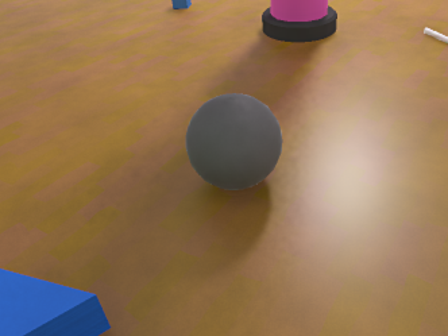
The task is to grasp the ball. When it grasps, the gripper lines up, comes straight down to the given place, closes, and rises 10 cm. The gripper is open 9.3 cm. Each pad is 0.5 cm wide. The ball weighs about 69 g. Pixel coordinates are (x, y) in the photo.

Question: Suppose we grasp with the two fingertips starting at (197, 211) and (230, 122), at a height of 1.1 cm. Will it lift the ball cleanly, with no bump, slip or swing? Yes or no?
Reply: Yes
